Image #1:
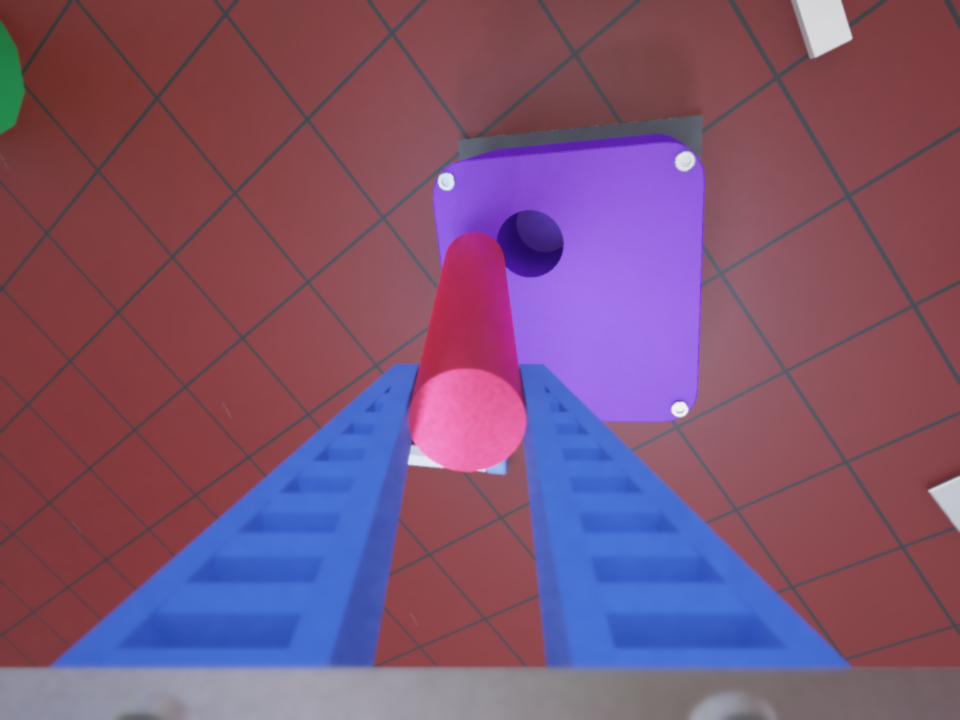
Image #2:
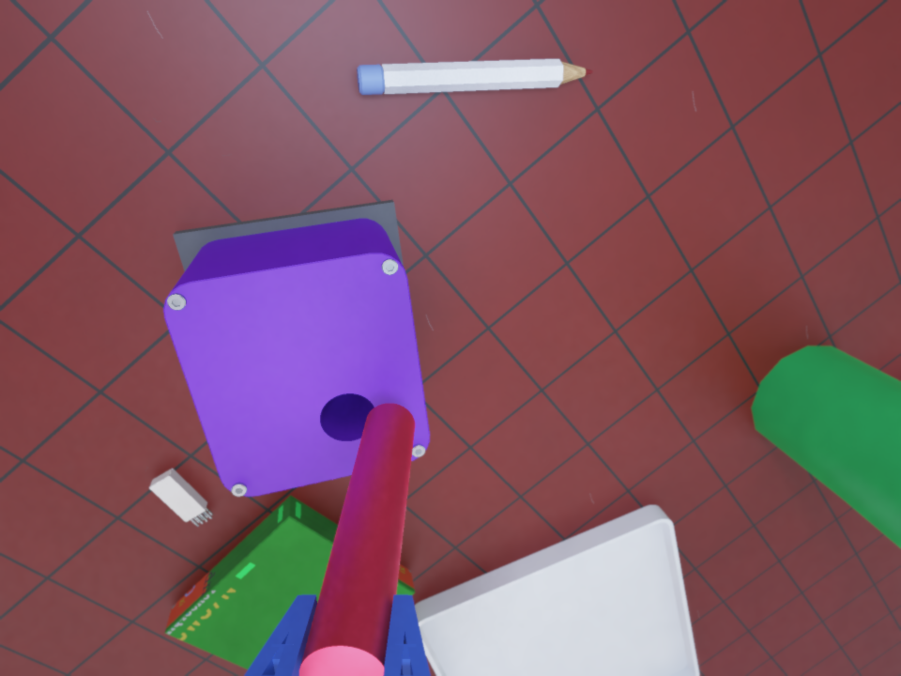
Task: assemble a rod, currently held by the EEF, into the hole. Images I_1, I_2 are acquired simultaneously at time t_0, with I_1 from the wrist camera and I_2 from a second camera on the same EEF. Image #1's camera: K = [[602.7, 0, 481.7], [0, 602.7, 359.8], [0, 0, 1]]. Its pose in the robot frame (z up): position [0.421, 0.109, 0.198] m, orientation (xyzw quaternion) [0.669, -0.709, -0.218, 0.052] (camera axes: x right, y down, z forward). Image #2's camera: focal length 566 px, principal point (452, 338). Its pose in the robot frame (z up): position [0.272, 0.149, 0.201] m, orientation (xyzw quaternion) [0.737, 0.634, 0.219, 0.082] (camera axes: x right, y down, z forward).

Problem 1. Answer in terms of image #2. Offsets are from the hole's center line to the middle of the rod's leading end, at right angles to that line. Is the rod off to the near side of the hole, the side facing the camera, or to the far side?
near
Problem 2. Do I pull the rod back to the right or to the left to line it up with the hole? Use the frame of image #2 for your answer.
left
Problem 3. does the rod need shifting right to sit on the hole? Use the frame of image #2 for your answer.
no
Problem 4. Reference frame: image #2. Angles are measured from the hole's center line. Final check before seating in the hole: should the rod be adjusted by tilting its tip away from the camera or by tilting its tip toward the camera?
It should be adjusted by tilting its tip 2° toward the camera.
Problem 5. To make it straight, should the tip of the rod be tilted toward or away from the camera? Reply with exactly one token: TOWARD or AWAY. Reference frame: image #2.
TOWARD
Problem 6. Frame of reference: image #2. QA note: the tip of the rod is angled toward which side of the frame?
Right
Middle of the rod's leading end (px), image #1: (474, 261)
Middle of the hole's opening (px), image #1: (529, 244)
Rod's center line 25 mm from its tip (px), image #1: (473, 286)
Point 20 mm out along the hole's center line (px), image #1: (519, 259)
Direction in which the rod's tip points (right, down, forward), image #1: [0.00, -0.40, 0.92]
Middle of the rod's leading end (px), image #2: (390, 424)
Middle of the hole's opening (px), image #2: (348, 417)
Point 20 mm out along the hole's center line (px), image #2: (351, 448)
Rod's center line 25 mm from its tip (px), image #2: (382, 466)
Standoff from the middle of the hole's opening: 12.9 mm
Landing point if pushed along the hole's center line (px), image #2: (386, 406)
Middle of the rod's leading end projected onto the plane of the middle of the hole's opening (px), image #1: (483, 252)
